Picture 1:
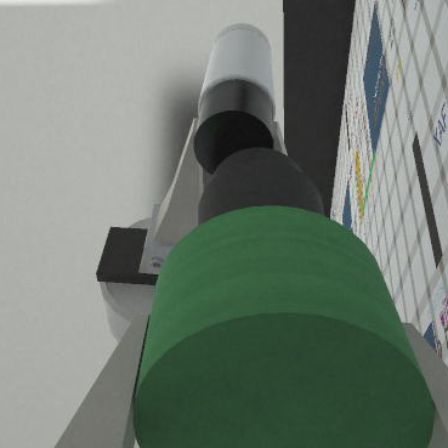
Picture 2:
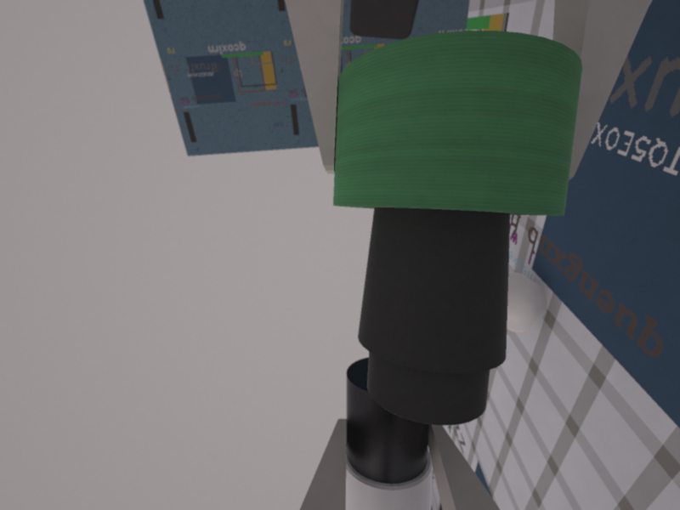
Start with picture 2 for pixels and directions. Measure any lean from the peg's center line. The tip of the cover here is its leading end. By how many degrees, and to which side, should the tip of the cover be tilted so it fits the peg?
2.6° to the right
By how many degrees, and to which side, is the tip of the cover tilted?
2.6° to the left
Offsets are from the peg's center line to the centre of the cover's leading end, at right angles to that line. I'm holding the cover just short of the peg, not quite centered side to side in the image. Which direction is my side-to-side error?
Rightward.
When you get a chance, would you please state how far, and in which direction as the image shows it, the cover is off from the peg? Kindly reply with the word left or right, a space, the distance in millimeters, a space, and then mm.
right 9.7 mm
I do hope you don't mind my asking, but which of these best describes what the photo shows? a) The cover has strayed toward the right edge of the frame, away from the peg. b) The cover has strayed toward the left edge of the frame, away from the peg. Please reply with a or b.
a
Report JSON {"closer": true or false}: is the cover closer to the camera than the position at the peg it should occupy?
{"closer": true}
